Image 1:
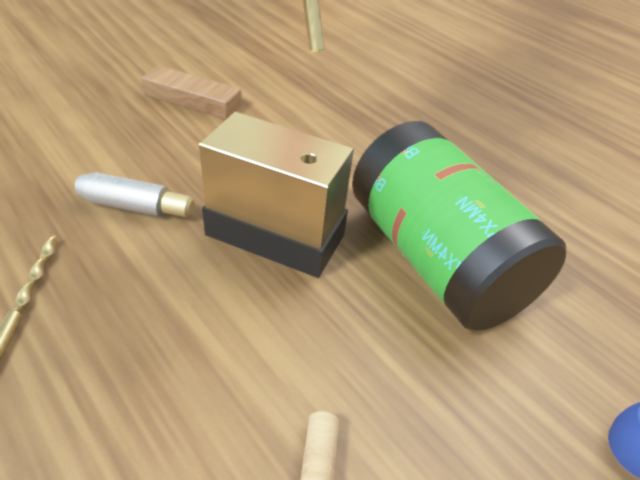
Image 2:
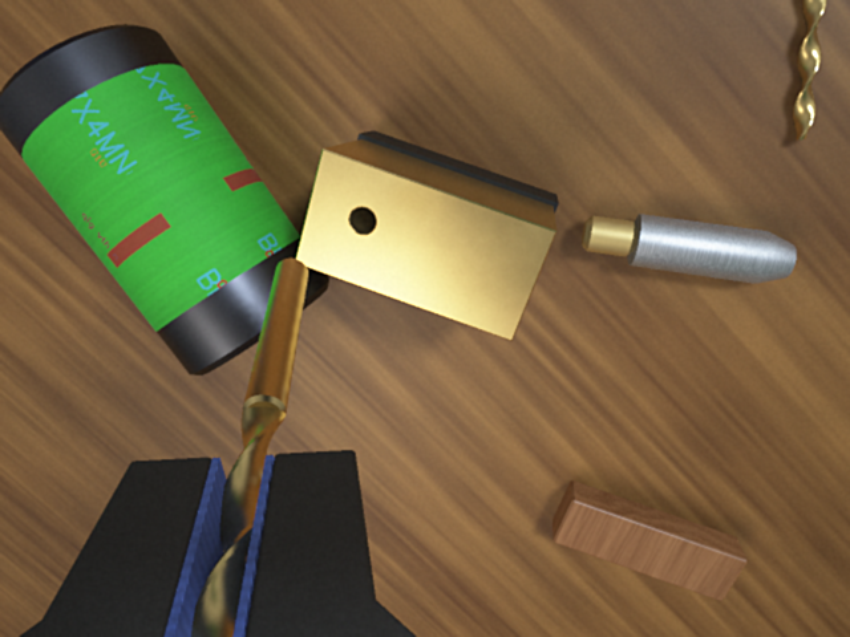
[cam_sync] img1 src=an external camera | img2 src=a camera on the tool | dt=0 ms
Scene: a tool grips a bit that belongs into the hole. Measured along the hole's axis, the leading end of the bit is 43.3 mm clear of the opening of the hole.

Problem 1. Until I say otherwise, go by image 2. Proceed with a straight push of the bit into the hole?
Not yet. Swing the bit's rear end 13° left and 16° up in the image, pivoting on its leading end. Then push it straight in.
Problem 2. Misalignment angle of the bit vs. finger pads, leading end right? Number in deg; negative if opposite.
0
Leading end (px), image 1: [317, 50]
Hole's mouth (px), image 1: [308, 158]
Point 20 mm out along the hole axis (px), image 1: [312, 113]
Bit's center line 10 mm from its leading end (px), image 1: [312, 17]
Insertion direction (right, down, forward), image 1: [-0.08, 0.71, 0.70]
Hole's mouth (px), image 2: [362, 221]
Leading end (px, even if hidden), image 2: [292, 270]
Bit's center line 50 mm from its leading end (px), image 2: [238, 543]
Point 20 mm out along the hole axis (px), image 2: [336, 240]
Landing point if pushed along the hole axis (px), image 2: [362, 220]
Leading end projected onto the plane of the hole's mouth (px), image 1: [308, 158]
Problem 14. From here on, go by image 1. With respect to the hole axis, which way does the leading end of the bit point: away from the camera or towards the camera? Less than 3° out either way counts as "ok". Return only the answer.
Towards
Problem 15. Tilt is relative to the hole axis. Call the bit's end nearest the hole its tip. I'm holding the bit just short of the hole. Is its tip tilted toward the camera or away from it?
Toward the camera.
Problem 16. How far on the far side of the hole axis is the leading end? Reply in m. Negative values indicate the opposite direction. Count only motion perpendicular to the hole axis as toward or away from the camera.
-0.0001
